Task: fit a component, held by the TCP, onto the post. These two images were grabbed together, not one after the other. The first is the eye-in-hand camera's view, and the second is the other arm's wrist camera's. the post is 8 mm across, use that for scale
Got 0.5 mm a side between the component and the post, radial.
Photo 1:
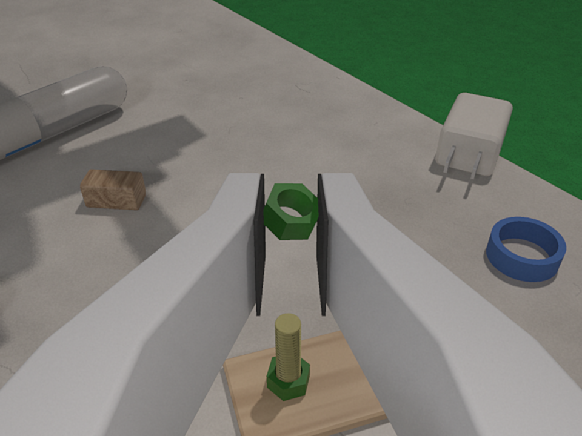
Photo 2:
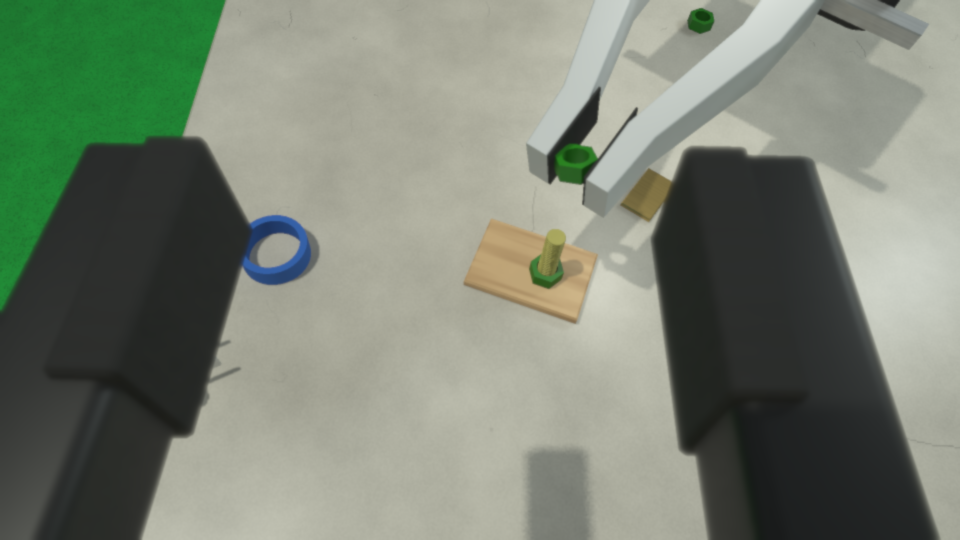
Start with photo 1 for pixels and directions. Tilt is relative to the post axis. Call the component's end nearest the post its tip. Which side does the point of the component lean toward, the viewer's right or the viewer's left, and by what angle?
The viewer's left, 16°

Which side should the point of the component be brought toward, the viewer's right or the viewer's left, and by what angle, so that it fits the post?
The viewer's right, 16°

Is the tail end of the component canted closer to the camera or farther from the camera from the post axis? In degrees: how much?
Closer, 8°

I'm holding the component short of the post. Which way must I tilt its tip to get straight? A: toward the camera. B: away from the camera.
A
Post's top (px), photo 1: (288,322)
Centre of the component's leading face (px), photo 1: (287,220)
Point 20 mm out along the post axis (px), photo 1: (287,275)
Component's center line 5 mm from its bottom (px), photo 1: (292,207)
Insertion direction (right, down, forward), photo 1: [0.00, 0.76, 0.64]
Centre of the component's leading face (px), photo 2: (575,172)
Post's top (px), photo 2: (556,236)
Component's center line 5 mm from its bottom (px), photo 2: (575,160)
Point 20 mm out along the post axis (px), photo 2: (565,206)
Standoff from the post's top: 40 mm
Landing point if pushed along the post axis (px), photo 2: (556,236)
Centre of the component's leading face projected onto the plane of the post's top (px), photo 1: (288,322)
